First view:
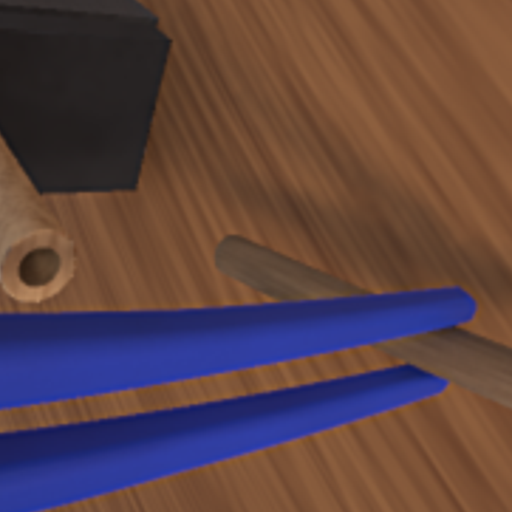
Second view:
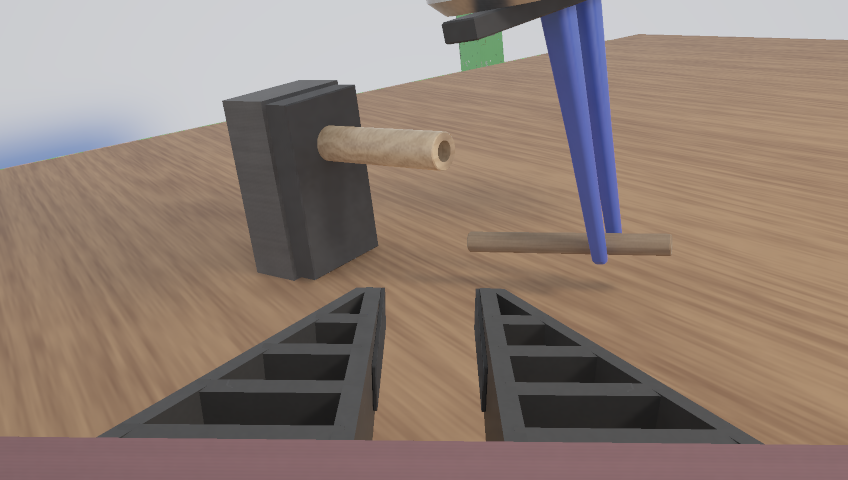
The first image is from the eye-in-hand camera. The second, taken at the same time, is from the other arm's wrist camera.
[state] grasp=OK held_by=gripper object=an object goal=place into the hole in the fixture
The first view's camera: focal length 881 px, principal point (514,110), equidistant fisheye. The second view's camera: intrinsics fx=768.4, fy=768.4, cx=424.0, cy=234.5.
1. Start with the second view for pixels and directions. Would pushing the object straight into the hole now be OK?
No. Tilt the object's tail end 6 degrees down in the image and 15 degrees towards the camera, pivoting on its leading end. Shift the object 33 mm up in the image and 16 mm towards the camera. Then push it straight in.
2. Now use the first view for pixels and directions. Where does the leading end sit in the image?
(230,253)
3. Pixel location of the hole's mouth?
(39,267)
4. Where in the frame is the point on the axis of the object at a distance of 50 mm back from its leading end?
(422,341)
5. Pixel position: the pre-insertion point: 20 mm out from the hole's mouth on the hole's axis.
(87,339)
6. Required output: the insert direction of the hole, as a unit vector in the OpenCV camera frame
[-0.72, -0.42, 0.55]
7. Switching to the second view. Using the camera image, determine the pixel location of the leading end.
(469,241)
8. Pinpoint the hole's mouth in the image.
(444,151)
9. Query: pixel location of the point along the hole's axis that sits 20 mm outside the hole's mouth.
(489,154)
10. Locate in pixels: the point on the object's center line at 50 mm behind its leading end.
(601,243)
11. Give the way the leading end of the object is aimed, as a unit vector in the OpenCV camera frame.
[-0.93, -0.01, 0.37]
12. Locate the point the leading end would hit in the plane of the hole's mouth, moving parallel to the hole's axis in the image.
(458,239)
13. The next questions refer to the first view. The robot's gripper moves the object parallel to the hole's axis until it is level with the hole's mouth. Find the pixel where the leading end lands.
(215,238)
